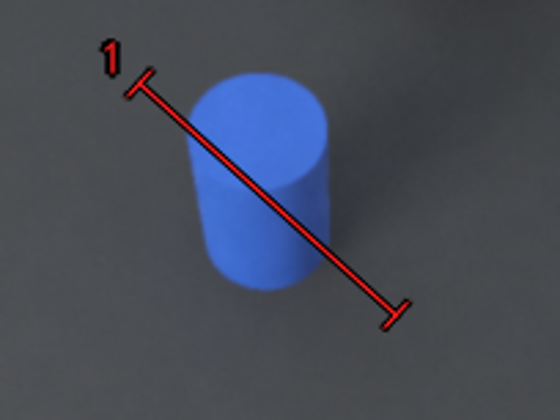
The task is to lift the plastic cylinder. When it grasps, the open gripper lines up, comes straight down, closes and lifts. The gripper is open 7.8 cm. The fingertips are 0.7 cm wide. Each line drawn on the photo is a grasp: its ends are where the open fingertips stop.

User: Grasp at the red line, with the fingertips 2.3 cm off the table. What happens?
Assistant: It's held firmly, and lifts cleanly.
